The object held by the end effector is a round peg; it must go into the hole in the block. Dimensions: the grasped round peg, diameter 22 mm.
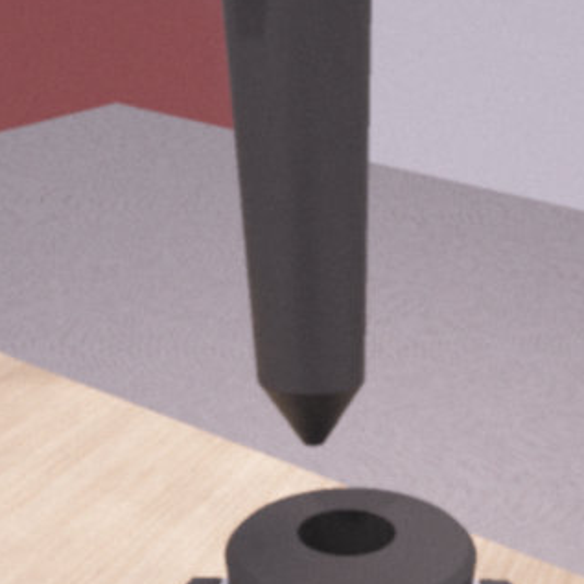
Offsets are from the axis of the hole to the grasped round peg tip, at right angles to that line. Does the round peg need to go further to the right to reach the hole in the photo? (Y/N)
Y
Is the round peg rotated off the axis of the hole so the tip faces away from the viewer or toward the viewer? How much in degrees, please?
0 degrees
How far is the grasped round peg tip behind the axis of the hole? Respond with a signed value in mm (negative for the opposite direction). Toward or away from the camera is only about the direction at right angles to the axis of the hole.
6.0
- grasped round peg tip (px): (313, 442)
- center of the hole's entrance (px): (346, 531)
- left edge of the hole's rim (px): (297, 531)
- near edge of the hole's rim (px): (348, 556)
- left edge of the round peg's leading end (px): (302, 442)
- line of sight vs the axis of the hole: 62 degrees
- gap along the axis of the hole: 18.5 mm
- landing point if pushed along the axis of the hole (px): (316, 519)
